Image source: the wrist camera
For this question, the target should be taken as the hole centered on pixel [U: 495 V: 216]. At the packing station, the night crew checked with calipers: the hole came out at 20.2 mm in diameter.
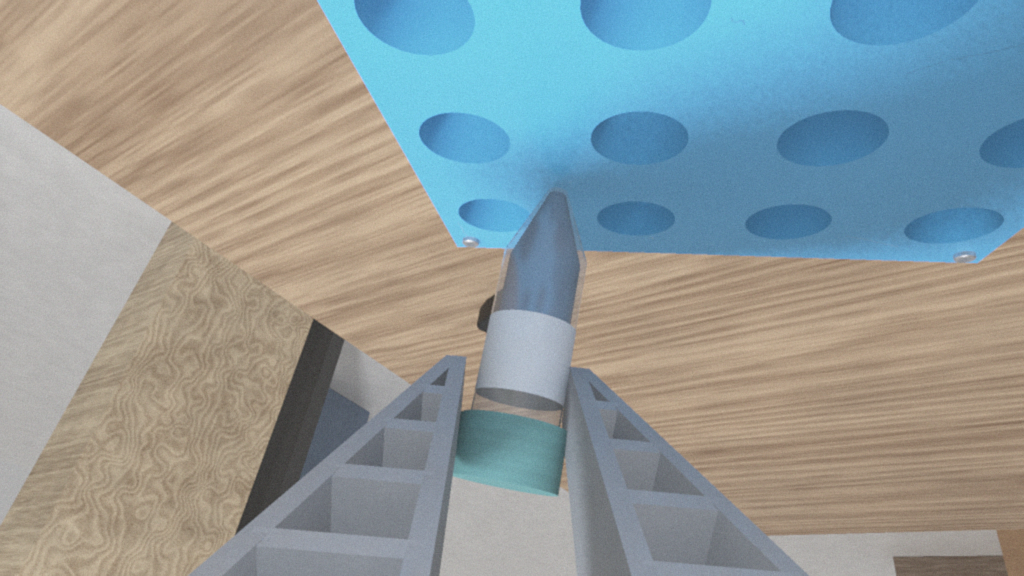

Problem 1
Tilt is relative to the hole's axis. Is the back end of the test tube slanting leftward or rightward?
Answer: It slants leftward.
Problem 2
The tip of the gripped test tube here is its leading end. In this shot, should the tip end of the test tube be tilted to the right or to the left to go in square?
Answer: It should be tilted to the left.
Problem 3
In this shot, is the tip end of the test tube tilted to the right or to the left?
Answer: It's tilted to the right.
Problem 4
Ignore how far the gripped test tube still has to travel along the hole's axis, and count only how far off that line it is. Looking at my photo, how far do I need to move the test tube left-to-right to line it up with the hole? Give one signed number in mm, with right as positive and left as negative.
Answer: -15.3 mm
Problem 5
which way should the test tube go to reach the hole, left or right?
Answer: left
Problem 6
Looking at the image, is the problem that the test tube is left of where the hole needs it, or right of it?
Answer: It's right of it.
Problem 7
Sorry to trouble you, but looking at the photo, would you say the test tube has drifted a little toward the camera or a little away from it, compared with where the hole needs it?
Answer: toward
